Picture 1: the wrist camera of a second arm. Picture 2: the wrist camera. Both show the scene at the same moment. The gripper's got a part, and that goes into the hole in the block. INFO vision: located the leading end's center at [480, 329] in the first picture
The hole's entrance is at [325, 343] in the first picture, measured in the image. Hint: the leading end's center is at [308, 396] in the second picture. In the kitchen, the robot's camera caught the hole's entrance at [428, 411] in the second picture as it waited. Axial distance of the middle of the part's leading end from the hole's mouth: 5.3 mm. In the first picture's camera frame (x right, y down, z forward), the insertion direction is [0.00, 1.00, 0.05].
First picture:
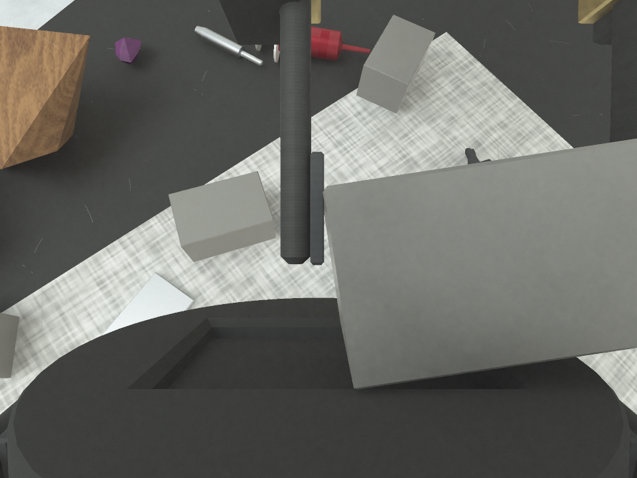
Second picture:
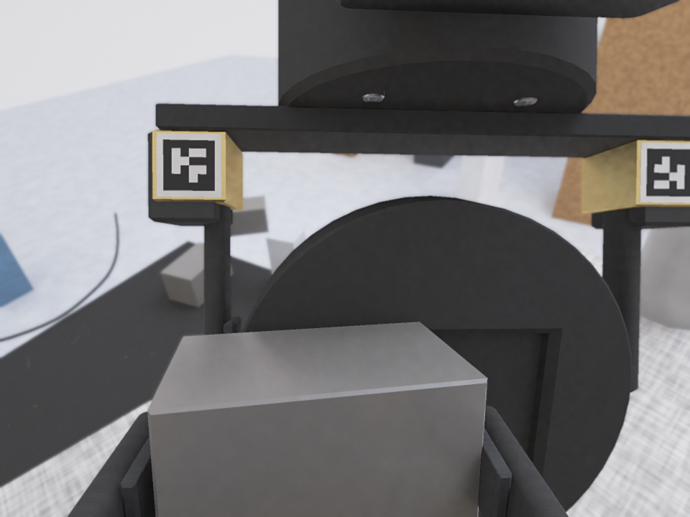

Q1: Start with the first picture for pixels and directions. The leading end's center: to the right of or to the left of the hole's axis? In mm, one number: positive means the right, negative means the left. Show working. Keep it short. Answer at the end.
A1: Leading end at [480, 329], hole at [325, 343]
Gap along the axis ≈ 5.3 mm
Pushed straight in, it lands at [479, 357]
Its miss has a component of 154.2 px to the right
Scale that way ≈ 5.07 px/mm
Offset = 154.2 / 5.07 = 30.4 mm
Answer: +30.4

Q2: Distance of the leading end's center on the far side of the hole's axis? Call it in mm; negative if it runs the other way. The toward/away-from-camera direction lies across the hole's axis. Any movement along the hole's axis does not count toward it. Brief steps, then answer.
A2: The first picture: leading end at [480, 329], hole at [325, 343]
The second picture: leading end at [308, 396], hole at [428, 411]
Let g be the gap along the axis, d the offset away from the first picture's camera, and s the offset to the right in the first picture
s ≈ 30.4 mm
In the first picture it looks 2.8 mm out along the axis: 0.95 g + 0.31 d - 0.06 s = 2.8
In the second picture it looks -23.7 mm across the axis (right is positive): -0.59 d - 0.81 s = -23.7
Solving: g = 5.4 mm, d = -1.6 mm
Answer: -1.6

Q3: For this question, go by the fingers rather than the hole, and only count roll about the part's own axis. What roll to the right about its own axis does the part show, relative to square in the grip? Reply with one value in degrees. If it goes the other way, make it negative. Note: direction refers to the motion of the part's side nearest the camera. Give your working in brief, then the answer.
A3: Across its leading end, its midline runs from [348, 349] to [613, 309]
Square in the fingers, that would run from [348, 349] to [613, 310]
So it's rolled about 0°
Answer: 0

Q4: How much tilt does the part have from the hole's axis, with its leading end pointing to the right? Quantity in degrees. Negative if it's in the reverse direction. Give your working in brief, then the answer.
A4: Leading end at [480, 329]
30 mm back along its center line: [462, 172]
If it were straight, that would be at [483, 171]
The difference has a component of 23.6 px to the left
At about 5.72 px/mm, that's 23.6 / 5.72 = 4.1 mm
Its rear end leans asin(4.1 / 30) = 8° that way, so its leading end points to the right
Answer: +8

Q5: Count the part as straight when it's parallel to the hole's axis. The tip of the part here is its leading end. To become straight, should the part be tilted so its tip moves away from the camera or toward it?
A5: It should be tilted so its tip moves toward the camera.

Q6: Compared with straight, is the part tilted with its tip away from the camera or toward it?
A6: It's tilted with its tip away from the camera.

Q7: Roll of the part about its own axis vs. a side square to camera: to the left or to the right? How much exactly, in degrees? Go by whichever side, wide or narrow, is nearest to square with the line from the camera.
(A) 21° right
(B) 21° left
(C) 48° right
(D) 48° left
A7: A
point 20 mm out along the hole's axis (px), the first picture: [325, 249]
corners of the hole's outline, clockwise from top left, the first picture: [144, 383], [212, 319], [436, 319], [510, 383]
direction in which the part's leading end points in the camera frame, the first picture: [0.15, 0.98, 0.10]
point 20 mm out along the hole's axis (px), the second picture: [452, 468]
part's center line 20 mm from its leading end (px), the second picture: [321, 449]
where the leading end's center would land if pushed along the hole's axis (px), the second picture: [309, 384]

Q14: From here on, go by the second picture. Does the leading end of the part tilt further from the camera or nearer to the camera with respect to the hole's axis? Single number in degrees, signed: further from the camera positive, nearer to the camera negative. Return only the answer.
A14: +1

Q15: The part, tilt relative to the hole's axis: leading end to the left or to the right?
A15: left
